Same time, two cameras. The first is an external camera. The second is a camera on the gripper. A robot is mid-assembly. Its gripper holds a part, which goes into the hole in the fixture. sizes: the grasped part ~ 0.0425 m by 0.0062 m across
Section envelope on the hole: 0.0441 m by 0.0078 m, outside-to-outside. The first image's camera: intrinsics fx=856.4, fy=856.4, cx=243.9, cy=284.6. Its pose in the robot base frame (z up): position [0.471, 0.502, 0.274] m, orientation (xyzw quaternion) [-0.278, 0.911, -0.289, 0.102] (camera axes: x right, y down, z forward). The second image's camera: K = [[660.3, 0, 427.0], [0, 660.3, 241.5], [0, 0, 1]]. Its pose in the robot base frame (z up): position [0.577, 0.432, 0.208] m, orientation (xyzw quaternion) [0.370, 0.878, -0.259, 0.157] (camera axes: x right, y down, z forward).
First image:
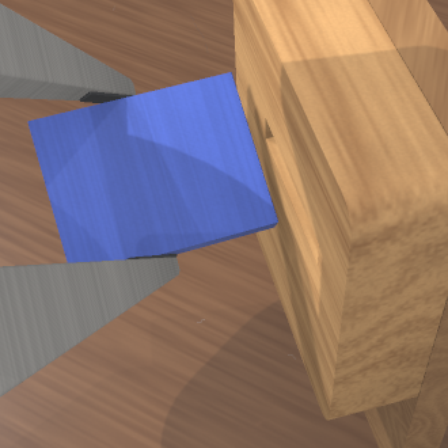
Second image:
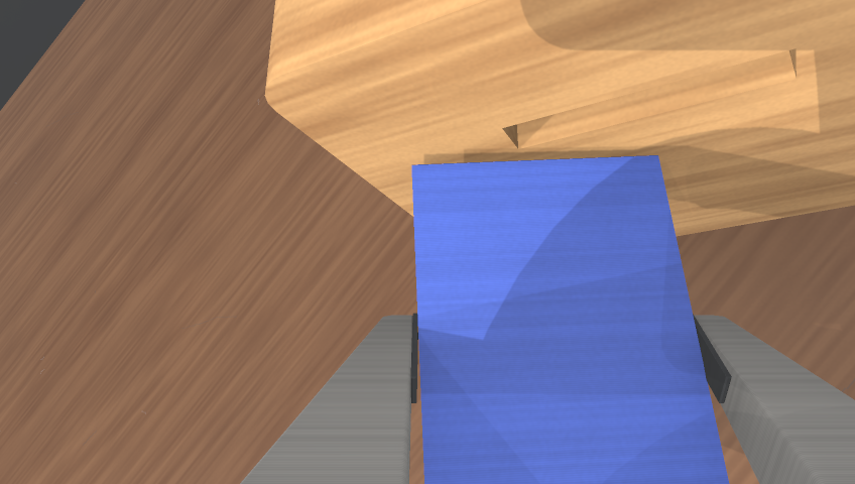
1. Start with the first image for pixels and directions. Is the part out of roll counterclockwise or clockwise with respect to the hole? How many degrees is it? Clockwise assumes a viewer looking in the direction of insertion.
Clockwise, 28°
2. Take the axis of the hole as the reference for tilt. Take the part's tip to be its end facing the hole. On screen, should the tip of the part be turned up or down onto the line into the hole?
down
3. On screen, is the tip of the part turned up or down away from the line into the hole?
up
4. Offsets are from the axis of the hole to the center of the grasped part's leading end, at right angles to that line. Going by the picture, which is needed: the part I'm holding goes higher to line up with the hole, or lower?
lower
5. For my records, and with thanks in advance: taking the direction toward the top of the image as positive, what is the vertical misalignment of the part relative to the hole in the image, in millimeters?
+11.6 mm
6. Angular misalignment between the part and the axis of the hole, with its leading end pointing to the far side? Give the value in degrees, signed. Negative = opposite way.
2
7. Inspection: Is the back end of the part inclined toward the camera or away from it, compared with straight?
The back end is inclined 2° toward the camera.
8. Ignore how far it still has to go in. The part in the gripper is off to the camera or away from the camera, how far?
Away from the camera, 17.0 mm.
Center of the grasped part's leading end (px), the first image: (253, 149)
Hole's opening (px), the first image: (290, 187)
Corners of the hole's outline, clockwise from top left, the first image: (265, 117), (318, 244), (317, 264), (265, 138)
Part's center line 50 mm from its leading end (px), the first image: (69, 197)
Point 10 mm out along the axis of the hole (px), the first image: (251, 196)
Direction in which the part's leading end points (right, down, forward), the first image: [0.95, -0.27, 0.16]
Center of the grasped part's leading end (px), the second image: (532, 168)
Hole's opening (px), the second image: (640, 105)
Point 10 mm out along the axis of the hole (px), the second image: (648, 160)
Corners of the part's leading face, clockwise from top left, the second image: (411, 164), (658, 154), (647, 172), (412, 181)
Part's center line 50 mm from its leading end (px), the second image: (570, 467)
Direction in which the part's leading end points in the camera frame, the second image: [-0.04, -0.91, 0.40]
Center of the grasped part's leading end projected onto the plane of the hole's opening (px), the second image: (531, 148)
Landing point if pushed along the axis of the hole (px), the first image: (267, 146)
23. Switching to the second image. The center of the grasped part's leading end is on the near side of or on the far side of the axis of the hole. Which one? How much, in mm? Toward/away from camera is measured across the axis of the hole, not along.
Far side, 9.0 mm
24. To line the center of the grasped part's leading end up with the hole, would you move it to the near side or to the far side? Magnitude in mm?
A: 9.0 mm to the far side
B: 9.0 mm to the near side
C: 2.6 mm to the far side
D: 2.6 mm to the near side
B
